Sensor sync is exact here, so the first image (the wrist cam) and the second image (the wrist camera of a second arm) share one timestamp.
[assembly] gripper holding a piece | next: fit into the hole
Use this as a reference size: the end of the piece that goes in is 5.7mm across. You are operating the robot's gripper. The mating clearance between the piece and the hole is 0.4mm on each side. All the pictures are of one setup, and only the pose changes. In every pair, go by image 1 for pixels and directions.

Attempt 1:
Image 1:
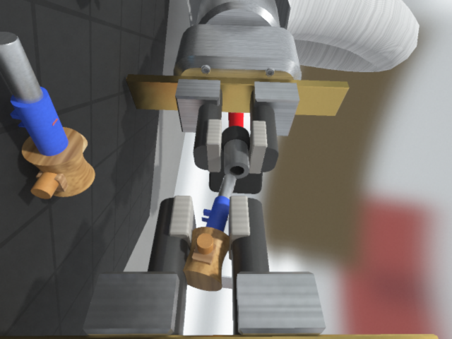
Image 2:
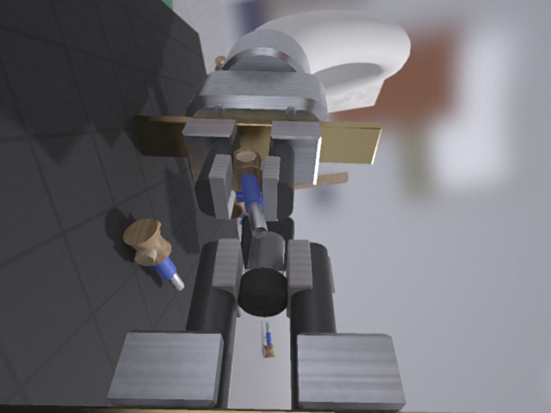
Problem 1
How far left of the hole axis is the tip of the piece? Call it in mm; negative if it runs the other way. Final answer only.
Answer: 3
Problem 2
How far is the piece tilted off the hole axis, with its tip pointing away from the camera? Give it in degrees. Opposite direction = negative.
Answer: 4
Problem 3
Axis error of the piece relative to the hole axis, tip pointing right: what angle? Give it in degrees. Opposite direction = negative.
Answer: 13
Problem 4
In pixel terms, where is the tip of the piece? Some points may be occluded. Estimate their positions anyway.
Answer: x=230, y=178

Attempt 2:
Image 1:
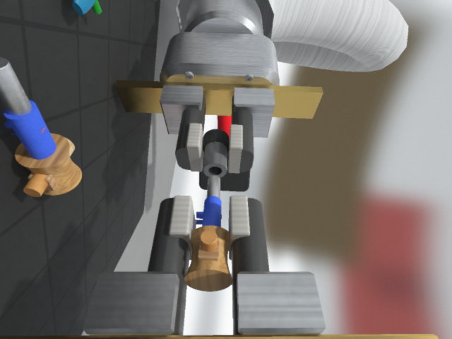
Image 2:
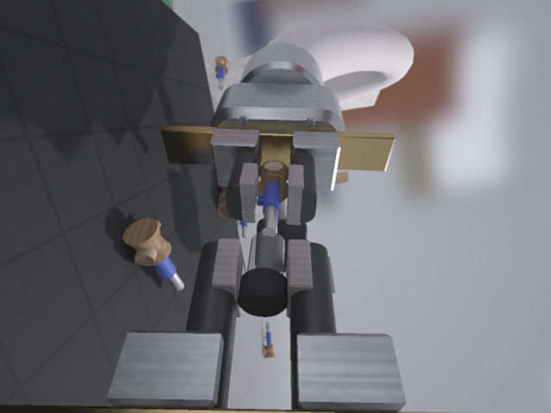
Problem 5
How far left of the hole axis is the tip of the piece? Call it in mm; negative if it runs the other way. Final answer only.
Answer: 0
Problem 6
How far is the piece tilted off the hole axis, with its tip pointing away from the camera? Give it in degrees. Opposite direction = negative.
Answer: 9
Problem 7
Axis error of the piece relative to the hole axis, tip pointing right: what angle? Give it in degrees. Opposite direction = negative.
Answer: 1
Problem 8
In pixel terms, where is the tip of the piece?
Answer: x=214, y=179

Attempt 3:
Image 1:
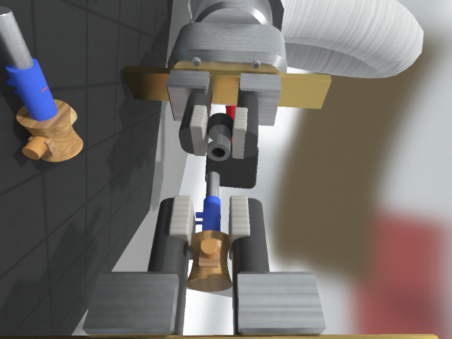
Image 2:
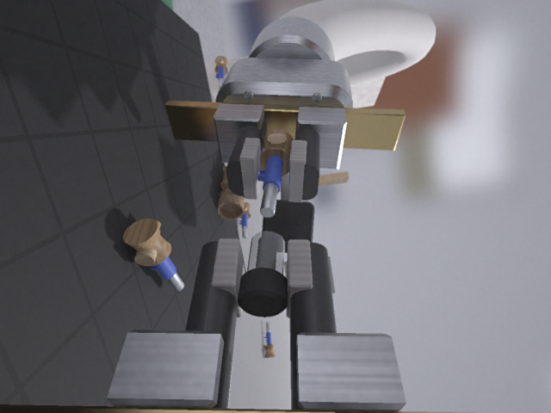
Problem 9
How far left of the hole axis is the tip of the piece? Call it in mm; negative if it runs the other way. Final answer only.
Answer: 1
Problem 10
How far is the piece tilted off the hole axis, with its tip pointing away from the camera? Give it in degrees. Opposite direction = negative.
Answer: -2
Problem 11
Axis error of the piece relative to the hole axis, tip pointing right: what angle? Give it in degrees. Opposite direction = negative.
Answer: -3
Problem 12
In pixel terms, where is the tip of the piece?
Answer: x=213, y=175

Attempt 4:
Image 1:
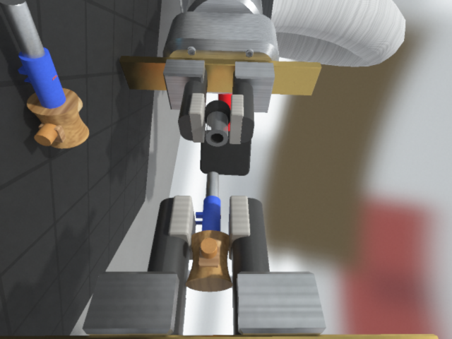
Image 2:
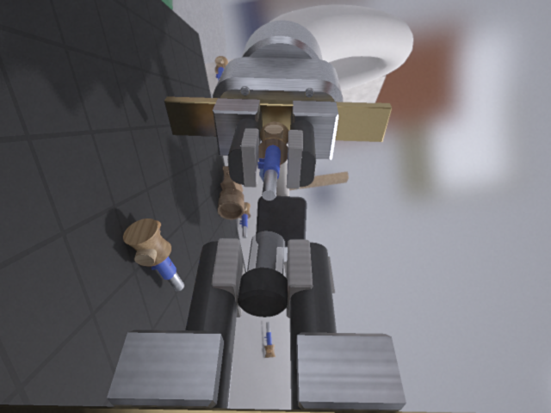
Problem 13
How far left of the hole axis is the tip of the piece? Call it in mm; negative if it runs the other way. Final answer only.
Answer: 1
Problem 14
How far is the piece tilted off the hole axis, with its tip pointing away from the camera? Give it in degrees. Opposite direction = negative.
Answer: 0
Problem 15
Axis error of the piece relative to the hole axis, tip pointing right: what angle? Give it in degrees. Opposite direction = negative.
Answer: 0
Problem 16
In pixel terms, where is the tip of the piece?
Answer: x=213, y=175

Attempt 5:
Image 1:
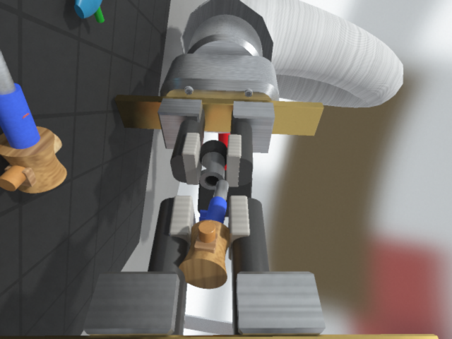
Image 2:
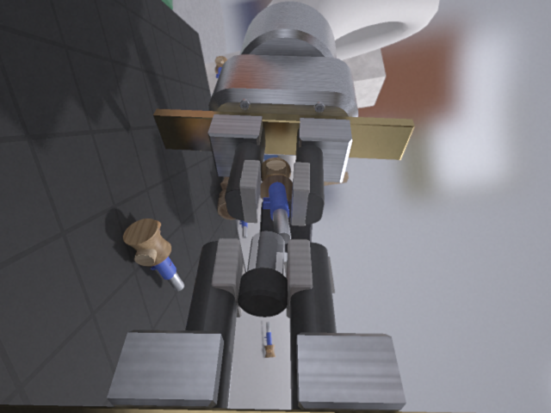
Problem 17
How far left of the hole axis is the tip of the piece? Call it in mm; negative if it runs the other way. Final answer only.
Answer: -5
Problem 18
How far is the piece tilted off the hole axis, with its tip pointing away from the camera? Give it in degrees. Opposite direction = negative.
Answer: 7
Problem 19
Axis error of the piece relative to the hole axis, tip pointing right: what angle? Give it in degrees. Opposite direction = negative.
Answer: 7
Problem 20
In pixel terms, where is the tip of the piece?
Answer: x=222, y=184

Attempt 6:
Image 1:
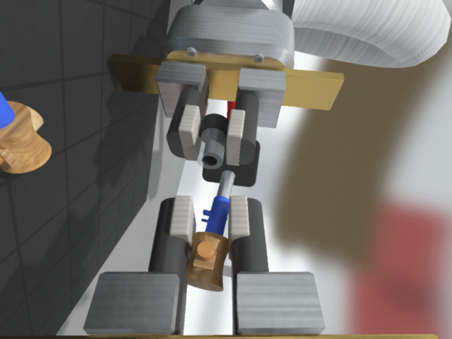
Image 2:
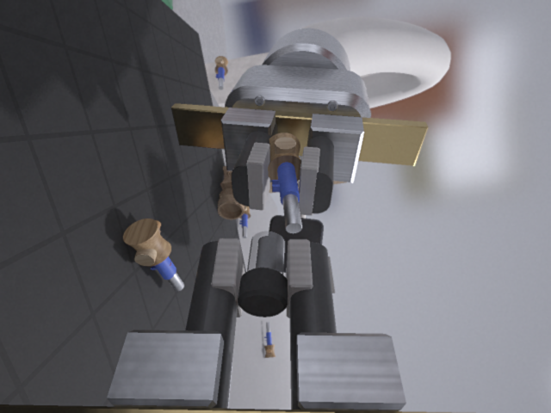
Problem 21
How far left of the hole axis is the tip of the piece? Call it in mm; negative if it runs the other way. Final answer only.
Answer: -9
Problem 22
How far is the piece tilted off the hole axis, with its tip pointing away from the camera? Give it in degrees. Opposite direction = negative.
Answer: -3
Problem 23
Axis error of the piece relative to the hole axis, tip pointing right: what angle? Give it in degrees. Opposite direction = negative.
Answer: 6
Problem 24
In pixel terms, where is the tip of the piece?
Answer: x=228, y=174
